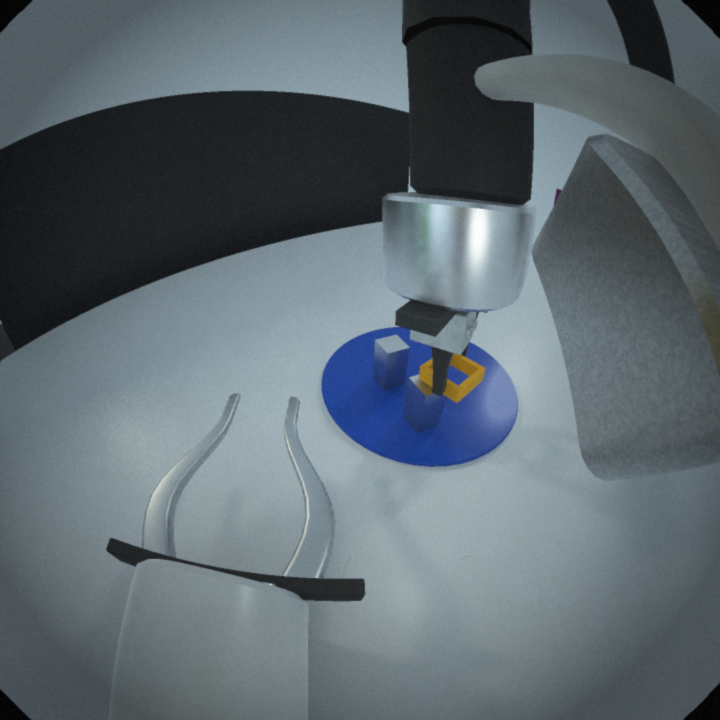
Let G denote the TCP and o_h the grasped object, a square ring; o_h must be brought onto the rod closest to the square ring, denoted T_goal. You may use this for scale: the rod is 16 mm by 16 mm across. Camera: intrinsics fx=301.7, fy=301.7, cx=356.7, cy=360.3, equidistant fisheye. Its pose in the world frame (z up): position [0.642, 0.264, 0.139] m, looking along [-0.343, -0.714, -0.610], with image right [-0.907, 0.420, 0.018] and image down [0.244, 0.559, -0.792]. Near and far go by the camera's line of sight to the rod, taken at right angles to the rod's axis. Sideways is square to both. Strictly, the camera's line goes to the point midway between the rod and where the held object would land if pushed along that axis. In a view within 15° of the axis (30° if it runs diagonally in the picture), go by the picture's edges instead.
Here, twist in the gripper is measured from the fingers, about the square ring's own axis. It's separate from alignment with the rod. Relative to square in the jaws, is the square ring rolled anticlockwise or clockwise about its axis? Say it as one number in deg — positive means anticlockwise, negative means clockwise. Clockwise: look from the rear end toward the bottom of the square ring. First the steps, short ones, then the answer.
Across its bottom, its midline runs from (432, 368) to (470, 391)
Square in the fingers, that would run from (429, 371) to (473, 387)
So it's rolled about 15° clockwise
Final answer: -15
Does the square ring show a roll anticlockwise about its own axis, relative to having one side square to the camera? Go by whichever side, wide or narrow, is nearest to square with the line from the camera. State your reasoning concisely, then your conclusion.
Across its bottom, its midline runs from (432, 368) to (470, 391)
Square to the camera, that would run from (428, 374) to (474, 384)
So it's rolled about 28° clockwise
Final answer: No
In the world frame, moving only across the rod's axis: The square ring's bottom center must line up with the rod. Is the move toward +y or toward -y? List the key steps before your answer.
Move to the right ≈ -11.3 mm, along [-0.69, 0.72, 0.00]
Move further from the camera ≈ -6.0 mm, along [-0.72, -0.69, 0.00]
y: -11.3 × 0.72 + -6.0 × -0.69 = -4.0 mm
Final answer: -y
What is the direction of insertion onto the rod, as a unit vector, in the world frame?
[0.00, 0.00, -1.00]
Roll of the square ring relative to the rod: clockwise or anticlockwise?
Anticlockwise
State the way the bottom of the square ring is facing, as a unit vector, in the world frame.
[-0.03, 0.03, -1.00]
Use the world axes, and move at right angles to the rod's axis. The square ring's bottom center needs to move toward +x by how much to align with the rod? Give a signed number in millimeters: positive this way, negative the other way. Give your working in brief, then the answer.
Move to the right ≈ -11.3 mm, along [-0.69, 0.72, 0.00]
Move further from the camera ≈ -6.0 mm, along [-0.72, -0.69, 0.00]
x: -11.3 × -0.69 + -6.0 × -0.72 = 12.1 mm
Final answer: +12.1
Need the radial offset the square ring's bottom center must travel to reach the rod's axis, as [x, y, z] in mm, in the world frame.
[12.1, -4.0, 0.0]
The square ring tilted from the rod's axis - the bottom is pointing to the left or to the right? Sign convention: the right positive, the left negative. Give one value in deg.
+3
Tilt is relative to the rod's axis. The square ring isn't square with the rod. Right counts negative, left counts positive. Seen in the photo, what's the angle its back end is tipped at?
3°
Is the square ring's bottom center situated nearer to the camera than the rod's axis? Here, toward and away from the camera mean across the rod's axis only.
No
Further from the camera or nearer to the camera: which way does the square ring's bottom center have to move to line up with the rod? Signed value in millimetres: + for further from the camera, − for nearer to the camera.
-6.0
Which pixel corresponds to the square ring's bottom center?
(451, 379)
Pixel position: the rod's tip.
(429, 382)
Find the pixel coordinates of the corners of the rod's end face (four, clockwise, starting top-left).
(409, 377), (432, 369), (449, 387), (425, 396)
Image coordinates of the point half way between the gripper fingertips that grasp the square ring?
(450, 374)
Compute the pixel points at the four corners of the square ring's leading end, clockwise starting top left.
(417, 378), (446, 358), (483, 380), (456, 403)
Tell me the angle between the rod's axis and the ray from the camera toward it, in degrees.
50
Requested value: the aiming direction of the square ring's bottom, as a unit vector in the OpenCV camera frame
[0.03, 0.80, 0.60]
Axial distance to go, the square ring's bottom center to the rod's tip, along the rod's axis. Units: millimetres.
0.9 mm
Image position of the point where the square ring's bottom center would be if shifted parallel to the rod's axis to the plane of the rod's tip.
(450, 380)
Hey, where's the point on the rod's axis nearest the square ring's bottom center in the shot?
(429, 381)
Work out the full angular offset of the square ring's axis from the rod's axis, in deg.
3
